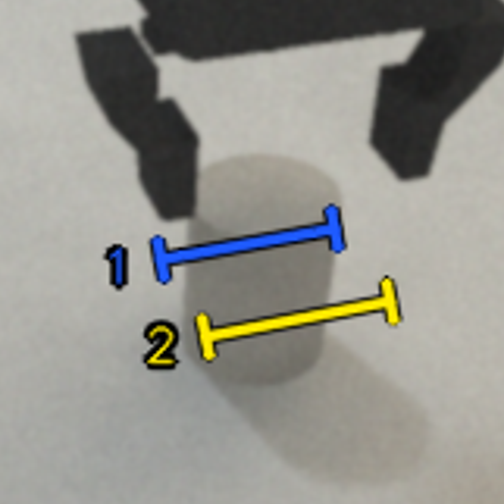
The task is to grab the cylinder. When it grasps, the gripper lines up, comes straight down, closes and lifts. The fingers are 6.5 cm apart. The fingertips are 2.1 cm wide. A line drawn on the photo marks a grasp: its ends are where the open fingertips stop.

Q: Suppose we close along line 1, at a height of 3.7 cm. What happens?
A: It's held firmly, and lifts cleanly.
